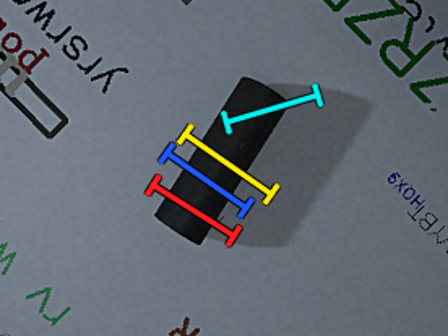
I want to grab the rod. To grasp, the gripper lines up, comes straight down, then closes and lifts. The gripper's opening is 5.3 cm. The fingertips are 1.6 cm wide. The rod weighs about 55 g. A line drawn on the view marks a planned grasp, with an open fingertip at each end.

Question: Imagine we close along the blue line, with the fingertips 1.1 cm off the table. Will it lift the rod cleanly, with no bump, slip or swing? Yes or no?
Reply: Yes
